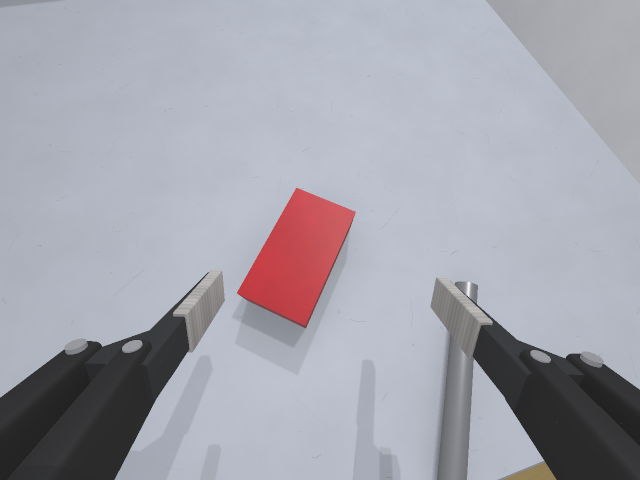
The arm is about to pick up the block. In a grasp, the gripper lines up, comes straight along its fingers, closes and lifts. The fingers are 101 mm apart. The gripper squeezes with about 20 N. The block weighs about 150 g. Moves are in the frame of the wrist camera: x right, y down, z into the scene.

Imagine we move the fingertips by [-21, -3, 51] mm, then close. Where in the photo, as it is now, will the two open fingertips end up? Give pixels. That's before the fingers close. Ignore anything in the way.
[220, 268] and [370, 273]

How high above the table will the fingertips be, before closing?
45 mm

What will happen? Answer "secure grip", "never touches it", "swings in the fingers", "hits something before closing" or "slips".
never touches it

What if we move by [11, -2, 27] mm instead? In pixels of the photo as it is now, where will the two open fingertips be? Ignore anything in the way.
[259, 273] and [431, 279]

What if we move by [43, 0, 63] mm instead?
[316, 270] and [454, 274]

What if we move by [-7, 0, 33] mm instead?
[232, 276] and [399, 281]
